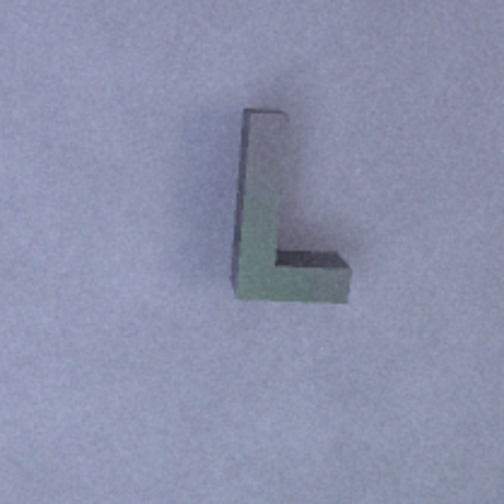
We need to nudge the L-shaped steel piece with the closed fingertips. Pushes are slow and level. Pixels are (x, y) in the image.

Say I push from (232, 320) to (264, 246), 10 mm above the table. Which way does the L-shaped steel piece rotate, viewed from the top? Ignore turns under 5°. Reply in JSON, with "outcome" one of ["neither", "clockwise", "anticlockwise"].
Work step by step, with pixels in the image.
In the image, it goes mostly up.
The center of mass is at (272, 226).
The push's line passes through the center of mass.
Pushing up, through the center of mass, slides it with almost no turn.
Answer: {"outcome": "neither"}
